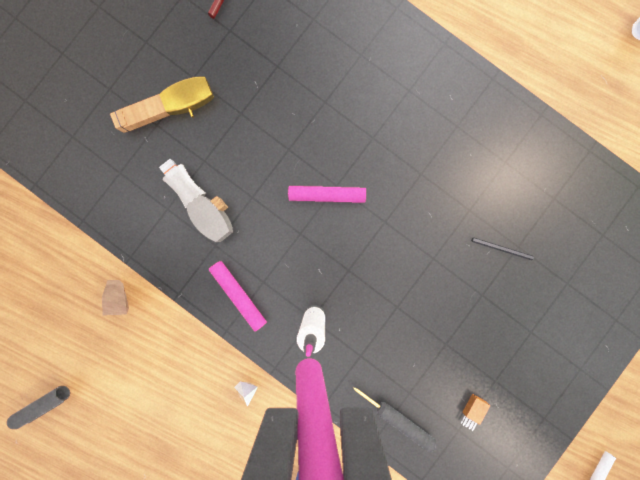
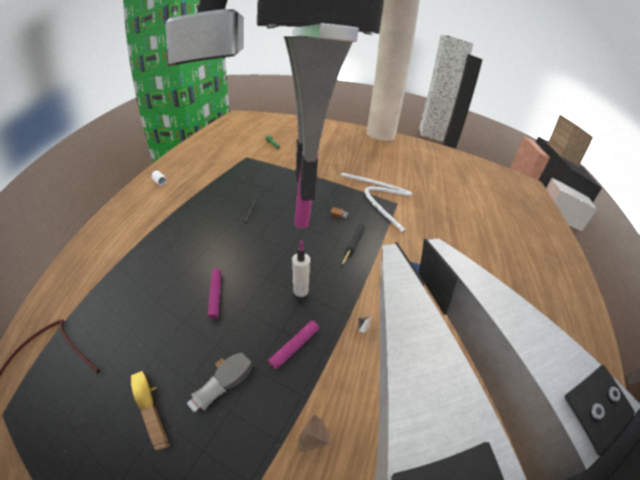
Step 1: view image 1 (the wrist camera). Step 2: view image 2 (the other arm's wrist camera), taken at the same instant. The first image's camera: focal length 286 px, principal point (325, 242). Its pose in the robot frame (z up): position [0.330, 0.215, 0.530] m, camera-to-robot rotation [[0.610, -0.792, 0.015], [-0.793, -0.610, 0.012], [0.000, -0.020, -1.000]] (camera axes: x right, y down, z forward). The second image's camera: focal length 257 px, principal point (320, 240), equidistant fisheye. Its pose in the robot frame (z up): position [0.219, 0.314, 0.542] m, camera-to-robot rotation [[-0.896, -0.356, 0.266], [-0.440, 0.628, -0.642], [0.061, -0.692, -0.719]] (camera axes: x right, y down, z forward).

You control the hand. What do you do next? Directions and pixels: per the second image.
Tilt the held part's back end 5° left and 8° toward the camera, pivoting on its leading end. Shift the held part 1.3 mm toward the camera. Then slide it straight on.
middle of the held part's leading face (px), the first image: (308, 370)
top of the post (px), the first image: (308, 354)
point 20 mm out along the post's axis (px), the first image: (305, 372)
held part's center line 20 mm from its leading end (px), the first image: (312, 401)
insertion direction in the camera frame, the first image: [0.00, 0.02, 1.00]
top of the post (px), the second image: (301, 241)
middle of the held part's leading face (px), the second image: (301, 224)
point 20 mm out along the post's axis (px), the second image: (301, 223)
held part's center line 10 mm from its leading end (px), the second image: (302, 213)
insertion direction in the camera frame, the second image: [-0.06, 0.69, 0.72]
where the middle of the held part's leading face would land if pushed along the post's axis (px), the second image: (301, 240)
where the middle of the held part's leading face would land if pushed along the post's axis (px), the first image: (310, 354)

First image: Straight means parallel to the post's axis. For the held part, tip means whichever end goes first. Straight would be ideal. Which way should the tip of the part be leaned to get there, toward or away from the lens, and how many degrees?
Away from the lens, 5°

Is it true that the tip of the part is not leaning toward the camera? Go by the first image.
No
